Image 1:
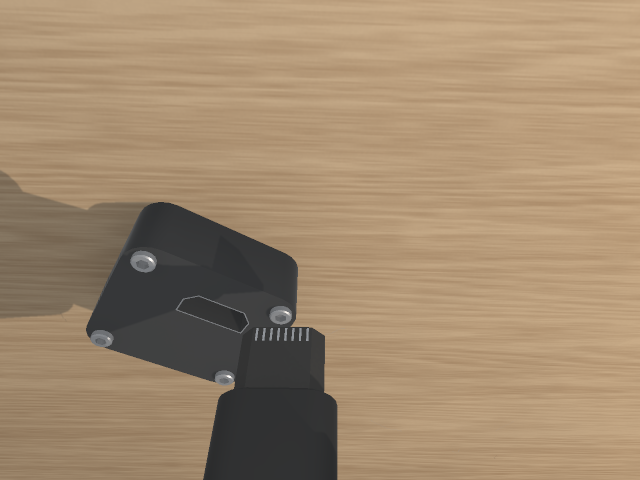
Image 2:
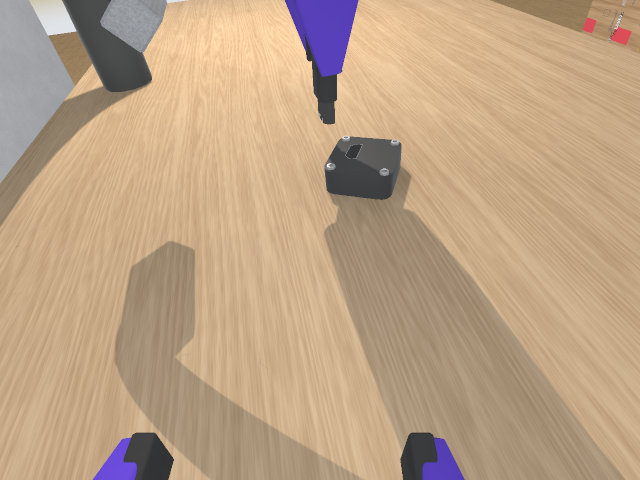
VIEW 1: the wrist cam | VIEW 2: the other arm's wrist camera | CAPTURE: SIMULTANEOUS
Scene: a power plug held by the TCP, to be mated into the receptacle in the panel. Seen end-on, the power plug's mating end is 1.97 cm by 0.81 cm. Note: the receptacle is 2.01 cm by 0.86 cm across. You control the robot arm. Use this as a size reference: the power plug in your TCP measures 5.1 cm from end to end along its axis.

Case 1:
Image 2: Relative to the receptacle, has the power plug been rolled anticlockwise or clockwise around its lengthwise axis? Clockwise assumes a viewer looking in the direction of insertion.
Anticlockwise
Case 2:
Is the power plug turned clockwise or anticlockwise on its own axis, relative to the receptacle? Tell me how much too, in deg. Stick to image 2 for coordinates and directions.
Anticlockwise, 33°
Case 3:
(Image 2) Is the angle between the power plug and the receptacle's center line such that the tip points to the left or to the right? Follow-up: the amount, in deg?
Left, 3°
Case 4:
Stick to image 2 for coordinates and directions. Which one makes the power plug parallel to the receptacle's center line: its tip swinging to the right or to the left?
Right
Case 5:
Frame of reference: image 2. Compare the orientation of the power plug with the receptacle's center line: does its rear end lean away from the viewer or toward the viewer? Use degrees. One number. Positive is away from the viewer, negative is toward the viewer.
-1
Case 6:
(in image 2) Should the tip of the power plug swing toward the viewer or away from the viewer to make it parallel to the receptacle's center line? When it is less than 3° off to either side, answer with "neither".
neither
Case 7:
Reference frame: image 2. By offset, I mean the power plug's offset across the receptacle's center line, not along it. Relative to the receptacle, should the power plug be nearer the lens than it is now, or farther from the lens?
Nearer
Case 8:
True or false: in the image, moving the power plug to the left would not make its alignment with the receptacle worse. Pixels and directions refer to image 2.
False
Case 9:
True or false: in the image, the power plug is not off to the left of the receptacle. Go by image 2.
False
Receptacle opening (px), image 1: (215, 313)
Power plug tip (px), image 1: (284, 336)
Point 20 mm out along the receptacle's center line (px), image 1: (203, 373)
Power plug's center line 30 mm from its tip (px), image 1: (272, 464)
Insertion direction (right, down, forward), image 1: [-0.01, -0.66, 0.75]
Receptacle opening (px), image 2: (353, 151)
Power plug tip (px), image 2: (326, 118)
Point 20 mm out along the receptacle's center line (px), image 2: (352, 126)
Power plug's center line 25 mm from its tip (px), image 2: (324, 85)
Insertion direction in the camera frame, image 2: [0.08, 0.73, 0.68]
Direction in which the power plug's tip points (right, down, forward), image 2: [0.04, 0.72, 0.70]
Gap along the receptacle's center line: 19.0 mm
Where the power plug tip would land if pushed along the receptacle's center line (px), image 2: (328, 141)
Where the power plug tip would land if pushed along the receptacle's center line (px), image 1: (287, 279)
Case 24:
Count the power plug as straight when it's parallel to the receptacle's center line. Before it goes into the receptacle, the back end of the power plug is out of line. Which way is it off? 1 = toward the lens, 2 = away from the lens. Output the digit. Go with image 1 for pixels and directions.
2
